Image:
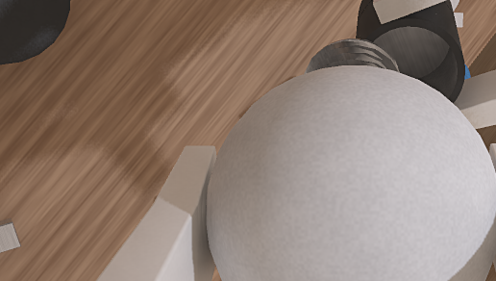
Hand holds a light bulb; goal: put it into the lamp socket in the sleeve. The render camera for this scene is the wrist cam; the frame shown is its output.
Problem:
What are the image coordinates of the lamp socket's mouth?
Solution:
(408, 74)

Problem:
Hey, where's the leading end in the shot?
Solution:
(352, 83)

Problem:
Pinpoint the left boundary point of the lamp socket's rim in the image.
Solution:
(360, 73)

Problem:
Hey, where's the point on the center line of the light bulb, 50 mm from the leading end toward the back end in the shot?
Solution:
(354, 188)

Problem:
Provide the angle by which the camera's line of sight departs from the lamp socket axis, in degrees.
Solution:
24 deg

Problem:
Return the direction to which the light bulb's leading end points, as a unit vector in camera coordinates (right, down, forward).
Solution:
[-0.04, -0.59, 0.80]

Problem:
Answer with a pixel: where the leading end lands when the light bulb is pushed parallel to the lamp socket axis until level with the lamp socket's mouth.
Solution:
(354, 68)

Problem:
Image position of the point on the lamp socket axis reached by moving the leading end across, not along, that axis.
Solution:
(409, 89)

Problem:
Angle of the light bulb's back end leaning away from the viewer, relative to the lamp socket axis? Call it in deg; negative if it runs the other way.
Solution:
0

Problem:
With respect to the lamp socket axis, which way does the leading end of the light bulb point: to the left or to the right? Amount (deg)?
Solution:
Left, 3 deg

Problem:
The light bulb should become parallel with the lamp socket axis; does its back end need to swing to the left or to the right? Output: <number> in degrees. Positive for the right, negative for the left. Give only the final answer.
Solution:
-3

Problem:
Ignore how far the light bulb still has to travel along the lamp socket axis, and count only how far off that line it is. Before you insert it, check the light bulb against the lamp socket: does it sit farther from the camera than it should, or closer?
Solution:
Closer

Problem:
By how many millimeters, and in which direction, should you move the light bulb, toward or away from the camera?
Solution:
1 mm away from the camera
